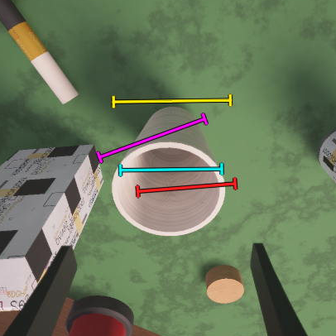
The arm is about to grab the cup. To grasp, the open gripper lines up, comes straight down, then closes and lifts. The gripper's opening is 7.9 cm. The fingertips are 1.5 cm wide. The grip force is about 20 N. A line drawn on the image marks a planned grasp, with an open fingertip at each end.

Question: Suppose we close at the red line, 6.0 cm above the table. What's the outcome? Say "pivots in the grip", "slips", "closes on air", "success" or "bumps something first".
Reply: bumps something first
